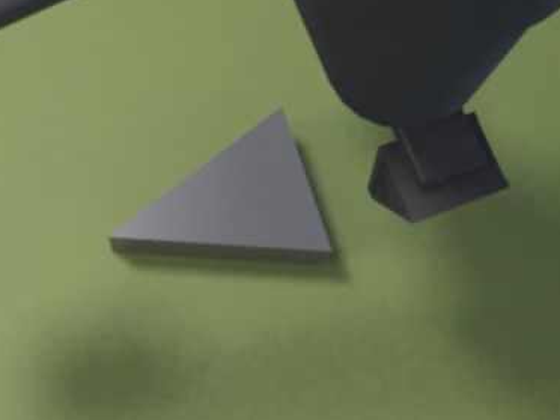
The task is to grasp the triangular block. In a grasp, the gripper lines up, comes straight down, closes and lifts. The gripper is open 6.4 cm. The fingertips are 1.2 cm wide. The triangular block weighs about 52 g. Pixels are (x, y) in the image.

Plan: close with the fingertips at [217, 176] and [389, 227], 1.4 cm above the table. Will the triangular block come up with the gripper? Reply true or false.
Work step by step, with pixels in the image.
Way in: a finger hits the triangular block at [210, 160].
Answer: false
